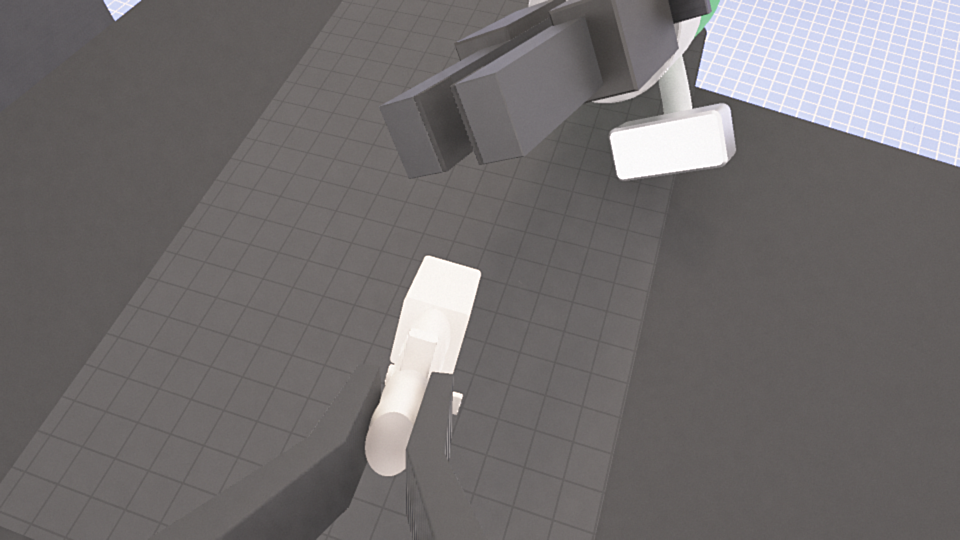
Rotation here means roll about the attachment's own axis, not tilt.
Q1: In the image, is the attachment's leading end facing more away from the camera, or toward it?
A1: away
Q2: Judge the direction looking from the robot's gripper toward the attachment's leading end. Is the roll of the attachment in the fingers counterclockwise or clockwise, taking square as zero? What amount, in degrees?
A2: clockwise, 12°
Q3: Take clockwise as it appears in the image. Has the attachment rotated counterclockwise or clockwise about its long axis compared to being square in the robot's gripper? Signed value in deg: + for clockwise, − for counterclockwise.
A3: 12
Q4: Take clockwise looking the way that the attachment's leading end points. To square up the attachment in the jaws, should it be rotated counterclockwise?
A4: yes
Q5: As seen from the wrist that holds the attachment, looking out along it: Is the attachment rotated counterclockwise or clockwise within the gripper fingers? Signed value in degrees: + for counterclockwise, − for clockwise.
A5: -12
